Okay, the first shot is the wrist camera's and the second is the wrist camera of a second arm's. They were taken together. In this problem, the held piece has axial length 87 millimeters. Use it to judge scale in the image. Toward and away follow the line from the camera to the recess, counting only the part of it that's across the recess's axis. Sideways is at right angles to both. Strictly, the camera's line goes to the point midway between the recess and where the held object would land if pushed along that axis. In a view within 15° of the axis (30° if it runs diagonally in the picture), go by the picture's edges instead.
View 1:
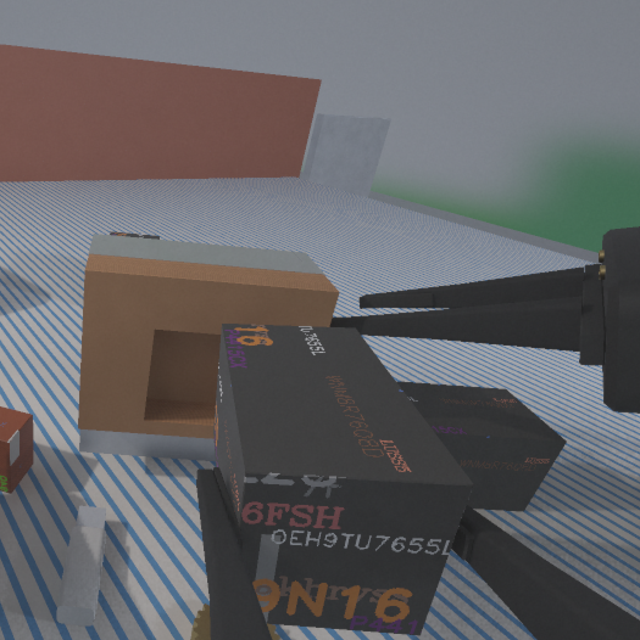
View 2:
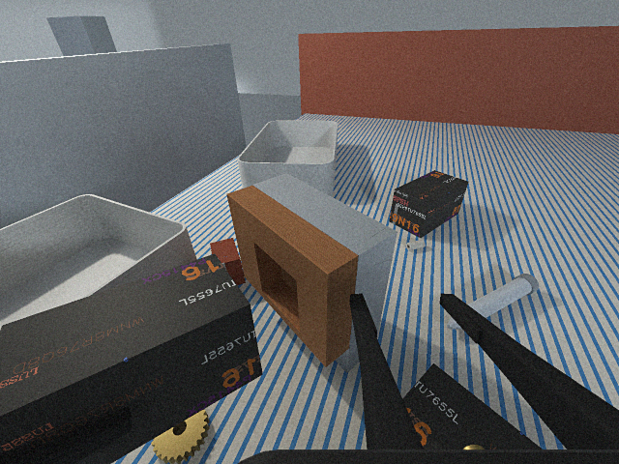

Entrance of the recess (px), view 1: (201, 381)
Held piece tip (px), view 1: (280, 382)
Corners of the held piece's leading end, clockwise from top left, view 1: (221, 323), (355, 327), (333, 437), (213, 431)
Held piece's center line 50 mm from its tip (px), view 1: (306, 463)
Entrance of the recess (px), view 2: (276, 286)
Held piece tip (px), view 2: (238, 311)
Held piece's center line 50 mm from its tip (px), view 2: (130, 360)
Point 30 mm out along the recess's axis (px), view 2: (237, 309)
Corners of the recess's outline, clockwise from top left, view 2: (253, 241), (296, 280), (300, 332), (262, 291)
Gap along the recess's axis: 36.5 mm
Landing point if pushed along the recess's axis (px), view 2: (294, 279)
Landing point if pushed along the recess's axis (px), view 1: (260, 339)
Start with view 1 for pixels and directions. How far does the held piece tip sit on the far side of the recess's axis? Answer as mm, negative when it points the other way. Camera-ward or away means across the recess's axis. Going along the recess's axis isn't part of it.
-12.4
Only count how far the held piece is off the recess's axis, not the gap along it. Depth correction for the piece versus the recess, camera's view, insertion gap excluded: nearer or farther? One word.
farther
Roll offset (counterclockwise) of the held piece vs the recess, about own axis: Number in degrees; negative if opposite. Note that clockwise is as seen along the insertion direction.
5
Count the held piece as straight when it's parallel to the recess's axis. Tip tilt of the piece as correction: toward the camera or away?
As correction, the tip should be tilted 5° toward the camera.
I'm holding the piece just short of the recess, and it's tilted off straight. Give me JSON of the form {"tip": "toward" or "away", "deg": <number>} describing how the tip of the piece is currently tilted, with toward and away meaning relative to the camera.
{"tip": "away", "deg": 5}
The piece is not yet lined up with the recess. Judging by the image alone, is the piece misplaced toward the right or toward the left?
Toward the right
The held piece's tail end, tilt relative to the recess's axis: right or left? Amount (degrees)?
Left, 3 degrees
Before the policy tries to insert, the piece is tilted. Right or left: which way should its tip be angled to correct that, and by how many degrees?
Left, 3 degrees
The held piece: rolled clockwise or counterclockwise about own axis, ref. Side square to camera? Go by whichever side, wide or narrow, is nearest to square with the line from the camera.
Clockwise
